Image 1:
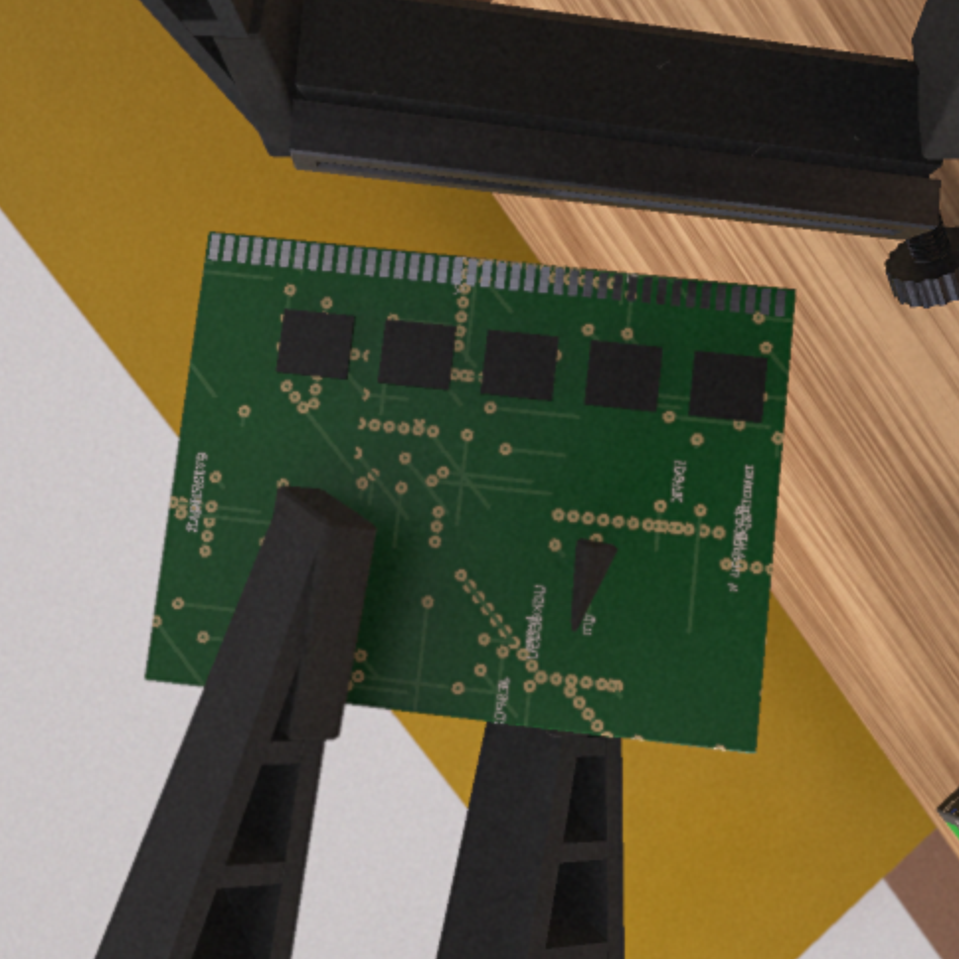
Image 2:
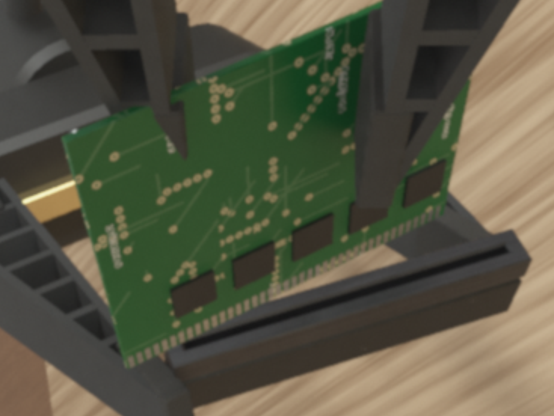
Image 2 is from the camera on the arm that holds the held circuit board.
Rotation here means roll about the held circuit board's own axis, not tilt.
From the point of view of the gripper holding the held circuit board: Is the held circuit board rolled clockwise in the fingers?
No
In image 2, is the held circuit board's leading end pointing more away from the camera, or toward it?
Away
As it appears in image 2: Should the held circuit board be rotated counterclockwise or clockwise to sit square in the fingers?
Clockwise
